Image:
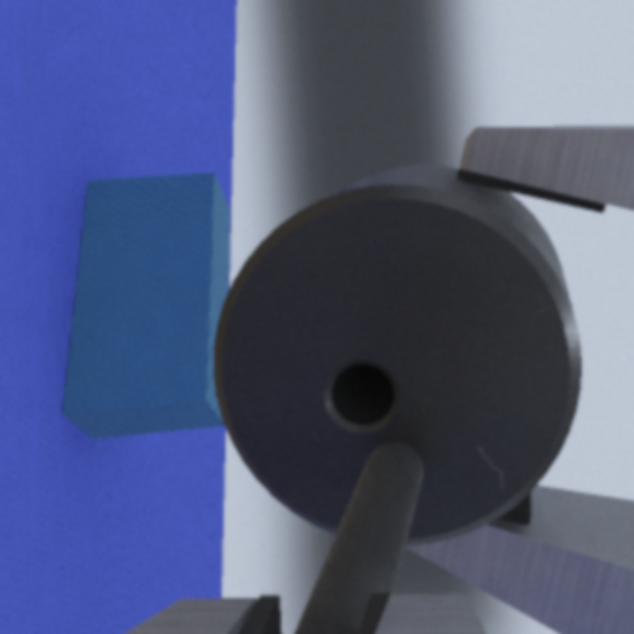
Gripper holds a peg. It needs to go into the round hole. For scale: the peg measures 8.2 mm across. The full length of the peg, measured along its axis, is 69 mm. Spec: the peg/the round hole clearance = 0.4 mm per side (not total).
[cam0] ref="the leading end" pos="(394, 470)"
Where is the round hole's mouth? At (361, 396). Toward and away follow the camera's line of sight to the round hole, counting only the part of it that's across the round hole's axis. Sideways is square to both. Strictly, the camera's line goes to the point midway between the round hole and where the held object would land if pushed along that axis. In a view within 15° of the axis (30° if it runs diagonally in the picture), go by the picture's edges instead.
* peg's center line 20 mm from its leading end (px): (372, 536)
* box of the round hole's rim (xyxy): [330, 365, 393, 427]
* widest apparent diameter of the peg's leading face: 58 px
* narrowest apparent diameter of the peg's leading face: 56 px
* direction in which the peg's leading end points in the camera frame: [0.00, -0.09, 1.00]
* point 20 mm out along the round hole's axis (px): (334, 448)
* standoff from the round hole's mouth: 2 mm
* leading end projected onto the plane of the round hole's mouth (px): (396, 465)
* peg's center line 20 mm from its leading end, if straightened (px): (372, 536)

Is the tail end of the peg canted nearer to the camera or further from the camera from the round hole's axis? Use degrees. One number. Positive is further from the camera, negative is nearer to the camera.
0

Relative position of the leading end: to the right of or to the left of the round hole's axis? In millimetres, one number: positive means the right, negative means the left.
8

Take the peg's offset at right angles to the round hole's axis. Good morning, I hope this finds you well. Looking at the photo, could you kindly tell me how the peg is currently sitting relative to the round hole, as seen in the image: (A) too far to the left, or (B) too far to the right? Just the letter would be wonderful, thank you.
B

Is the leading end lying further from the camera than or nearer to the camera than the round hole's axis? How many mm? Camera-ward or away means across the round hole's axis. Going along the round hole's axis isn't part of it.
7 mm further

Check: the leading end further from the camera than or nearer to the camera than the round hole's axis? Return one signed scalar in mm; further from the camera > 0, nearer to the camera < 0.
7
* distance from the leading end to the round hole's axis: 11 mm
